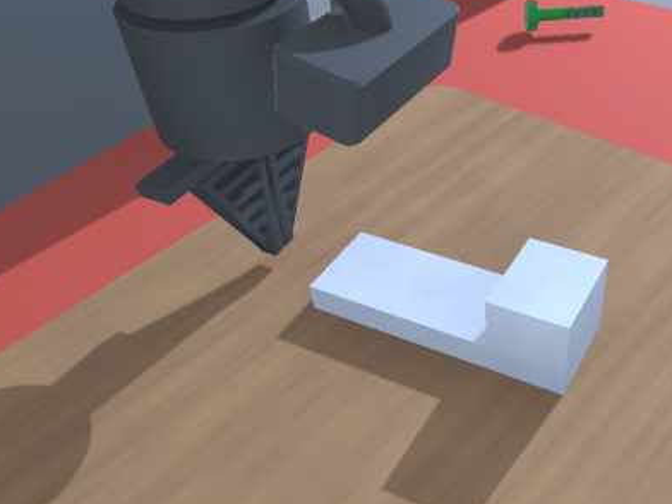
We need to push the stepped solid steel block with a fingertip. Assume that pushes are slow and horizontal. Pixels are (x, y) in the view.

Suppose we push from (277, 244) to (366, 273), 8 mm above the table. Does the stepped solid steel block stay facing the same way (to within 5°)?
Yes
